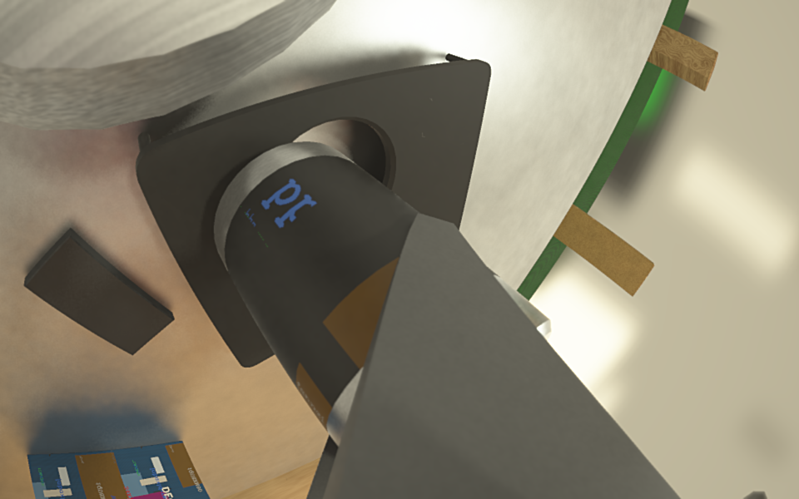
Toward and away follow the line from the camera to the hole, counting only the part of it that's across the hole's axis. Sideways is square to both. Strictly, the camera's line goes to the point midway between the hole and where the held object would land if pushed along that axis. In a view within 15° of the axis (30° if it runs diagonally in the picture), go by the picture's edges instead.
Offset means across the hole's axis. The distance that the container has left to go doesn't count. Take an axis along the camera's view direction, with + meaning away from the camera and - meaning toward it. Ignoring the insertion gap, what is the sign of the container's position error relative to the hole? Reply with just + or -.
-

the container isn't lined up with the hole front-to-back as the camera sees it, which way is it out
forward, toward the camera

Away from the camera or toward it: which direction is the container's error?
Toward the camera.

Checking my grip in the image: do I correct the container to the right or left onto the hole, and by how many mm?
Right, 18.9 mm
